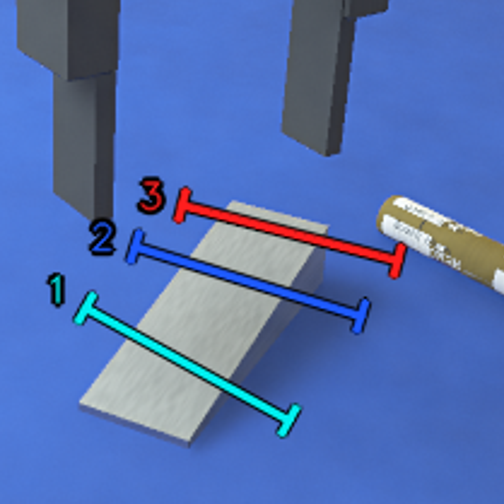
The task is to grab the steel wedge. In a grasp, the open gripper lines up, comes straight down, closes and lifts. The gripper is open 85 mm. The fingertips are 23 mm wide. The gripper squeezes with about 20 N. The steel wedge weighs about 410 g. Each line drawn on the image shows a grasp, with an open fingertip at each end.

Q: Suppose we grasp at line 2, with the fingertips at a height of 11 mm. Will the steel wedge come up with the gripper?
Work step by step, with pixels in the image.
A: Open fingertips: (135, 246) and (361, 316)
Way in: clear.
The fingers overlap it by 8 mm from their tips.
Width at the pads: 36 mm
Once gripped, the pads press on it head-on.
Weight: about 410 g
Center of mass: (229, 301), 10 mm horizontally from the middle of where it's gripped
The pads can hold that.
Answer: Yes.
